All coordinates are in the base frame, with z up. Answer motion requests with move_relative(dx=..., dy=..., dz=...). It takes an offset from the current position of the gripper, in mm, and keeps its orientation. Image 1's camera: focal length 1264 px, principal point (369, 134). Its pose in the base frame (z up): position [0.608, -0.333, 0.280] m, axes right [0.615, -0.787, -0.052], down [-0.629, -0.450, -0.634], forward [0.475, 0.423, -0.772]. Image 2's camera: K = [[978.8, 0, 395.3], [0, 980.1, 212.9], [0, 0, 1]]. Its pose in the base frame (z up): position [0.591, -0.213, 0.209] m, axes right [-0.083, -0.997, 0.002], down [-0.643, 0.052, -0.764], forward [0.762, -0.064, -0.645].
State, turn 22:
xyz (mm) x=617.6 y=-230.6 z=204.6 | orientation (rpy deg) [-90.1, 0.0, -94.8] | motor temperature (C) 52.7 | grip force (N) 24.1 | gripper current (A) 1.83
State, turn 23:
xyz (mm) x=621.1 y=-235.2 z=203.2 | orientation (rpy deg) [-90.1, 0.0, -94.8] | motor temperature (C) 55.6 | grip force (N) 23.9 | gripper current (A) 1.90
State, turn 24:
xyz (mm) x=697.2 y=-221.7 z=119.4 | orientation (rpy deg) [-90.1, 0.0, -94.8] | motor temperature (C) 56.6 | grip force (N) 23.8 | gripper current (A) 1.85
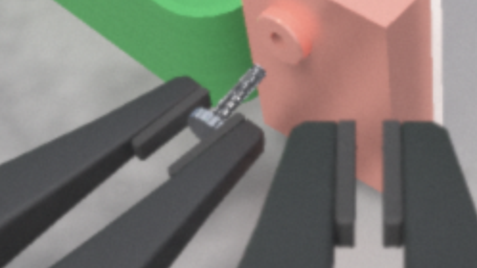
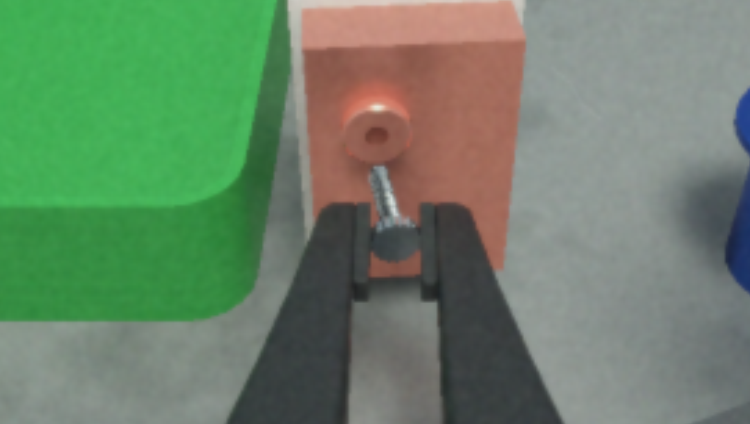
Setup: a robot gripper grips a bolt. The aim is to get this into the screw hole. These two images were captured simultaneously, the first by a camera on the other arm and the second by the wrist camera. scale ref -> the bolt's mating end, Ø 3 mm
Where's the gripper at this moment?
x=697.2 y=-221.7 z=119.4

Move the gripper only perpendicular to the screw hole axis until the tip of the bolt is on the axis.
move_relative(dx=0.0, dy=-0.2, dz=3.1)
